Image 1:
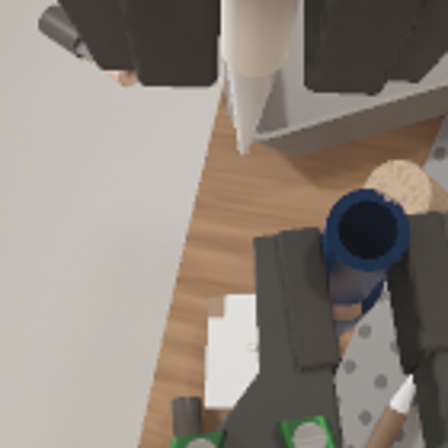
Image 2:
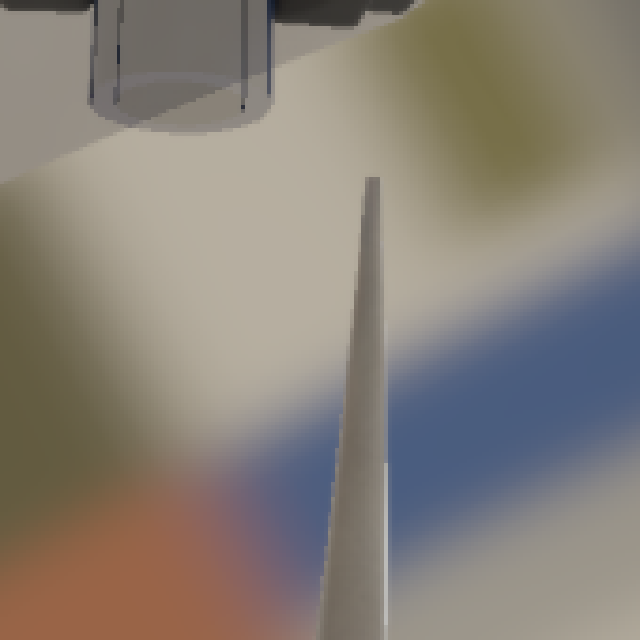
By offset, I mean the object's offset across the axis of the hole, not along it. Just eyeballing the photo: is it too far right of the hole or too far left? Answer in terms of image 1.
It's too far left.

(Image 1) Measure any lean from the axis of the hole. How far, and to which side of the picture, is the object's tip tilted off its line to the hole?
2° to the left

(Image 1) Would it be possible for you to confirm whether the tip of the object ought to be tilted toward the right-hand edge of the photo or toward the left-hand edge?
It ought to be tilted toward the right-hand edge.

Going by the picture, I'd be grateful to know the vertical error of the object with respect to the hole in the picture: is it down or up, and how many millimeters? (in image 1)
Up, 11 mm
